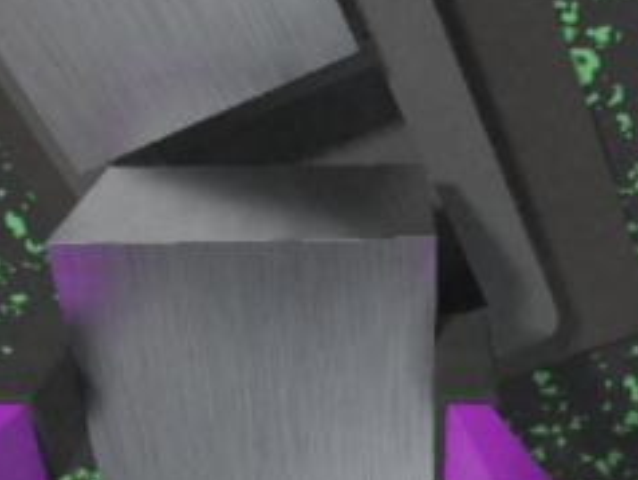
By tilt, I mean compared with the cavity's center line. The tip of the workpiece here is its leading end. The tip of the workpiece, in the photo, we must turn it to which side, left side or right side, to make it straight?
right
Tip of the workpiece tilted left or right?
Left
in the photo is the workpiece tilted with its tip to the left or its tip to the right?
left
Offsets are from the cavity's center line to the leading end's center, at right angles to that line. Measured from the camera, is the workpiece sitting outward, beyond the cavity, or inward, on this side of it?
Outward
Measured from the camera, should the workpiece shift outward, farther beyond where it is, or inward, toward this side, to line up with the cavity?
Inward
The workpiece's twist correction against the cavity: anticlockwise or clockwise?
The twist correction is anticlockwise.
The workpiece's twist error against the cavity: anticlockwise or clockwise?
The twist error is clockwise.
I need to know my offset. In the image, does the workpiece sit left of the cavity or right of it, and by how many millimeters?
Left of it, 3.0 mm
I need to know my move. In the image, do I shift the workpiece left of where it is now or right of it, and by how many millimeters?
Right of it, 3.0 mm
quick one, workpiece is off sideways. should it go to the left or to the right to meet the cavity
to the right
